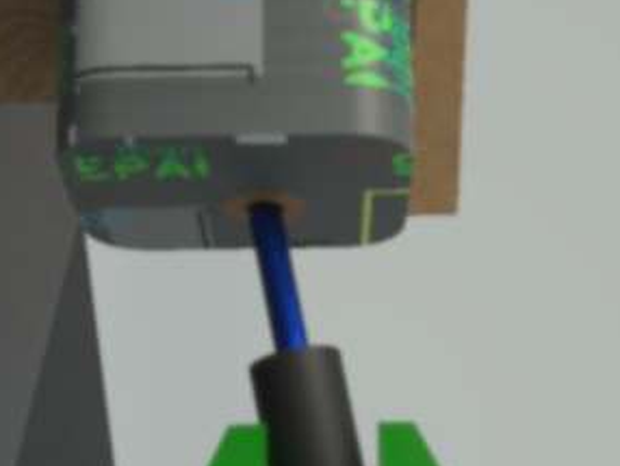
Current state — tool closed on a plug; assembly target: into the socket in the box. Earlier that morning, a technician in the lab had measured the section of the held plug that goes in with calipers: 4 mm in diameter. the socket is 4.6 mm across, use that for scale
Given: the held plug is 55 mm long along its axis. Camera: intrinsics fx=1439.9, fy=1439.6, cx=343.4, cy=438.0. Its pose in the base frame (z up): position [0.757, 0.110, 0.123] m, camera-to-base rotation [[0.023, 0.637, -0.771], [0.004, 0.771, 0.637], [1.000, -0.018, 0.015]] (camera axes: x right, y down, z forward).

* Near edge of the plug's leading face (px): (264, 206)
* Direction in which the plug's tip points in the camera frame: [-0.20, -0.96, 0.22]
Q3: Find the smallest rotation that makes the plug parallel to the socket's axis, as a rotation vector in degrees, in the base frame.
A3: [-6, 8, -1]
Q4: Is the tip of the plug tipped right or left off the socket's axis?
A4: Left
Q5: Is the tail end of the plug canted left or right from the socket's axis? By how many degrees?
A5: Right, 10.2°
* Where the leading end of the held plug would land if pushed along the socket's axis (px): (264, 207)
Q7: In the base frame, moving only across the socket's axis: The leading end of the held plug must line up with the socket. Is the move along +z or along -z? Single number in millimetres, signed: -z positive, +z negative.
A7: 0.0
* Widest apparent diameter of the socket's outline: 40 px
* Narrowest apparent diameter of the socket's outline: 16 px
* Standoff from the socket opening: 0.4 mm
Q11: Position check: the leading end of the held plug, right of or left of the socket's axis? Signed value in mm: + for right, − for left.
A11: 0.0
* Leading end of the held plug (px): (264, 211)
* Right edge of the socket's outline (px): (284, 208)
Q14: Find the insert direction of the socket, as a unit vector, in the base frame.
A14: [-0.80, -0.60, 0.00]
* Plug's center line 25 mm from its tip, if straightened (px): (266, 424)
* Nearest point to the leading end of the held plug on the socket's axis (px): (264, 211)
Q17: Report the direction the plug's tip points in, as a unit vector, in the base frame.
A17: [-0.78, -0.60, -0.18]
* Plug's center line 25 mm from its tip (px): (306, 421)
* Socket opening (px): (264, 208)
